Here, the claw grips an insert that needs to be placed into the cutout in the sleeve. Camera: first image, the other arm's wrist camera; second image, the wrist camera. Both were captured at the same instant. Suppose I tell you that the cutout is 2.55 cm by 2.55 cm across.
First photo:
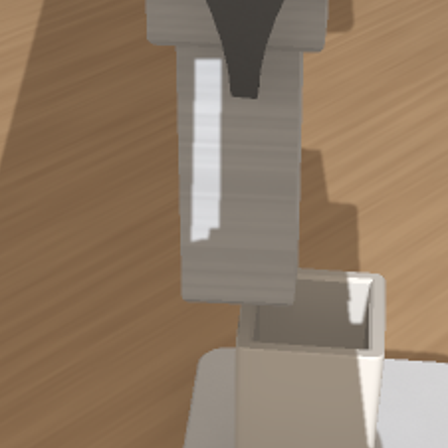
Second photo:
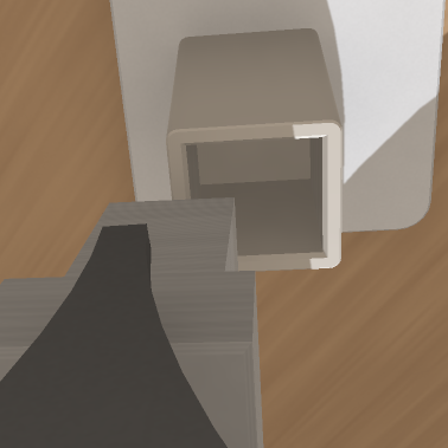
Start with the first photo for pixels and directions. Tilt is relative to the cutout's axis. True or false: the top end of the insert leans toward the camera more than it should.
False

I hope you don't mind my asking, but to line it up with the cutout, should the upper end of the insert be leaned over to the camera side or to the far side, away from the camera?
Camera side

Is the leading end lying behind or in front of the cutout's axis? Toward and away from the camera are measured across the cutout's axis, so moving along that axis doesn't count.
In front

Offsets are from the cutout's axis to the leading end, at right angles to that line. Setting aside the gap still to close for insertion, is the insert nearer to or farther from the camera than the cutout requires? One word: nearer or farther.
nearer

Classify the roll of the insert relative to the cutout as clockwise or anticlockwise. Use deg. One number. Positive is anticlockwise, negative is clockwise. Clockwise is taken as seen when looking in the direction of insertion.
0

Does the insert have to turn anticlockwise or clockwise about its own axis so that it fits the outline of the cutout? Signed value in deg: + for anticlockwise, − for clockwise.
0

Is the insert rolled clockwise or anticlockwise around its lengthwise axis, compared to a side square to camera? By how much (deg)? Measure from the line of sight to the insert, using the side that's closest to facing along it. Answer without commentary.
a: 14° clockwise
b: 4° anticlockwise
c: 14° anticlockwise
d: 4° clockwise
d

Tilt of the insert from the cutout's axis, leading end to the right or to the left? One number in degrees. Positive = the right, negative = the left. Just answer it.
1
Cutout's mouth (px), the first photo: [313, 309]
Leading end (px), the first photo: [242, 285]
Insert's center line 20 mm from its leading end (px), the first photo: [242, 194]
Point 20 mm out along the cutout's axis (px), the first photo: [317, 232]
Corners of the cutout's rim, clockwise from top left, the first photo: [260, 273], [369, 281], [368, 347], [252, 339]
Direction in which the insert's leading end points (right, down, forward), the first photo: [-0.04, 0.85, 0.53]
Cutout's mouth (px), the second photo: [256, 202]
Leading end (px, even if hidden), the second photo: [176, 257]
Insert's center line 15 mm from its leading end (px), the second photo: [168, 285]
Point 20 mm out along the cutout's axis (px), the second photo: [259, 258]
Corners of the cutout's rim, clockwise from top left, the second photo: [185, 147], [322, 139], [323, 254], [195, 260]
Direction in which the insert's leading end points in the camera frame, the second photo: [0.11, -0.31, 0.94]
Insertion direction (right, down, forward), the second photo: [0.06, -0.53, 0.85]
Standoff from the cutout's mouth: 9.1 mm
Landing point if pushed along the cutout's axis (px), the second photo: [178, 232]
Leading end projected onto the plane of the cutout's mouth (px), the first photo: [241, 320]

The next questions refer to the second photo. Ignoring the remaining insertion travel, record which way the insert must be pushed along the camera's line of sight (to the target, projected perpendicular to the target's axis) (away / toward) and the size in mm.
Toward, 7.2 mm

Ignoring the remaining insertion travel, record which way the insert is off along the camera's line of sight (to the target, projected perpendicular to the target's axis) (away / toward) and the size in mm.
Away, 7.2 mm
